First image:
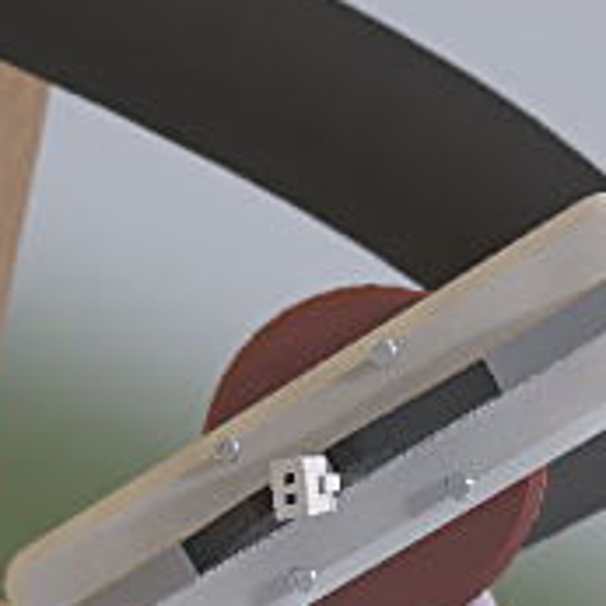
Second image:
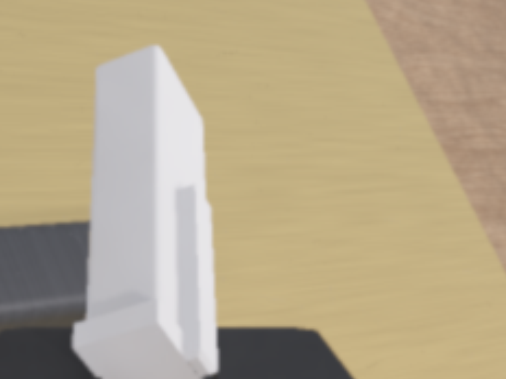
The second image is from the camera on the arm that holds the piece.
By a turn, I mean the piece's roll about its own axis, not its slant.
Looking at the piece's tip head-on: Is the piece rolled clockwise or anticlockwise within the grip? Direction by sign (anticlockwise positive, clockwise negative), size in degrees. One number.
-25
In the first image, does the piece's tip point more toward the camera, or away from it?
Toward
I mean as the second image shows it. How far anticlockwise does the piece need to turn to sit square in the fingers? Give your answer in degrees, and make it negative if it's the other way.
-25
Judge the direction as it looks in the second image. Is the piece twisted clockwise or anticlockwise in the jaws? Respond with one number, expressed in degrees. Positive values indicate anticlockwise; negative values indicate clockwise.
25
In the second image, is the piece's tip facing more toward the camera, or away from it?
Away
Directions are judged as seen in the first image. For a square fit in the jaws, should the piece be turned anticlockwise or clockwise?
Anticlockwise
